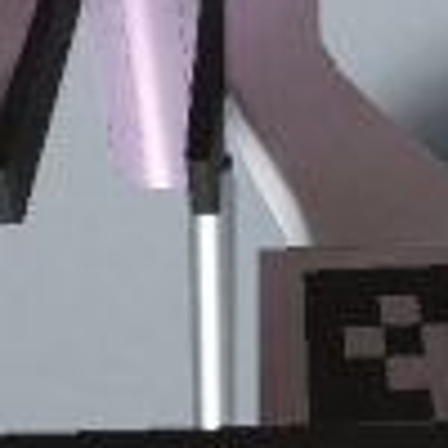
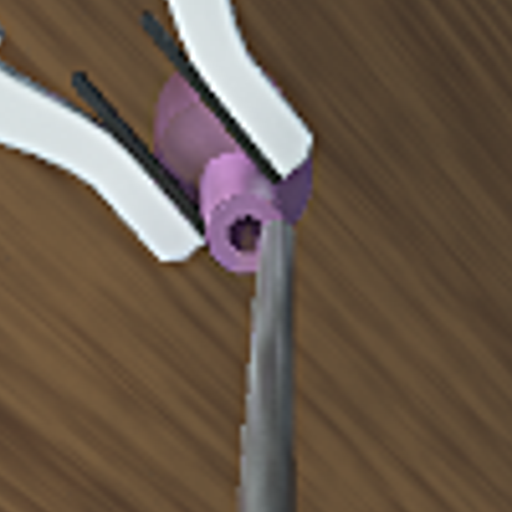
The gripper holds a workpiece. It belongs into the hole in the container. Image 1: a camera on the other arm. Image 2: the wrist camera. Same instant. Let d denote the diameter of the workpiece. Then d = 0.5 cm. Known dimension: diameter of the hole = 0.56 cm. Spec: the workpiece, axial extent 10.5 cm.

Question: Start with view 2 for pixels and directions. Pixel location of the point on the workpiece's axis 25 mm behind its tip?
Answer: (275, 288)

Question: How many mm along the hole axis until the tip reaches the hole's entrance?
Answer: 3 mm

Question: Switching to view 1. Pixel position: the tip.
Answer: (209, 162)

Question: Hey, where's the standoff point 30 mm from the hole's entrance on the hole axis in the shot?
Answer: (197, 368)

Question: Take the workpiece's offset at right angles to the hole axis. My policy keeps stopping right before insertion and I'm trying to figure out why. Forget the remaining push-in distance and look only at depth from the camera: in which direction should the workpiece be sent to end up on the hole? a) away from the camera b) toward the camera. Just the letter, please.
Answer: b

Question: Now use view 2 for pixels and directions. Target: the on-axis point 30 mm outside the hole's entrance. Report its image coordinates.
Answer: (260, 295)

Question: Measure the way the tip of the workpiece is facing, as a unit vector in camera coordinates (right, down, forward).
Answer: [-0.05, -0.45, 0.89]

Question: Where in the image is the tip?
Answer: (277, 236)

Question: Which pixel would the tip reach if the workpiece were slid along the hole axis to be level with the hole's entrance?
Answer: (275, 230)

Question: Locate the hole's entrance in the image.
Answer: (246, 235)

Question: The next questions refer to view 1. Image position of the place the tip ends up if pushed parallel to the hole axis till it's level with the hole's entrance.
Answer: (206, 136)

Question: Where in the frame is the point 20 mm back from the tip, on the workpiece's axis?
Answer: (212, 314)

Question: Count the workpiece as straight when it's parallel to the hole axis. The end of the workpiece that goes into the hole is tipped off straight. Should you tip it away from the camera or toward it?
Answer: toward

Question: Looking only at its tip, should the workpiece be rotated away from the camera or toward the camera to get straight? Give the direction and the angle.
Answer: Toward the camera, 2°

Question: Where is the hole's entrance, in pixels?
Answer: (169, 151)

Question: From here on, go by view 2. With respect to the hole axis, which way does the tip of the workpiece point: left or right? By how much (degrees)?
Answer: 5° right

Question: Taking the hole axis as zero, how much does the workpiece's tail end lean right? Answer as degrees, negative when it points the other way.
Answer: -5
